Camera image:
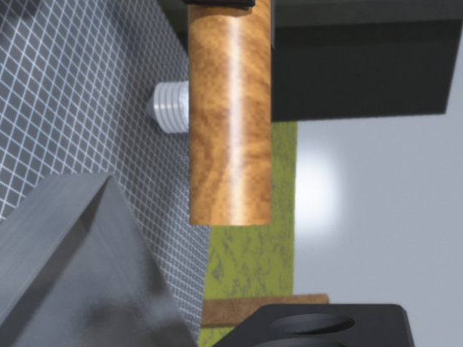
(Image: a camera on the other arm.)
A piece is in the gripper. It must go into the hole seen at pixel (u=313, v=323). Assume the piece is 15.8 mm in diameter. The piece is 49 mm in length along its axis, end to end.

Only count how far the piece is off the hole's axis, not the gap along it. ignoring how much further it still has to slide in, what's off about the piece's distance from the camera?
it's too far

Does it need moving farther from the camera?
No.

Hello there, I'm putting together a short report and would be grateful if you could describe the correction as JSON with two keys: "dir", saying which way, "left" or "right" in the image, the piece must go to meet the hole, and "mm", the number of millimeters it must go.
{"dir": "right", "mm": 16}
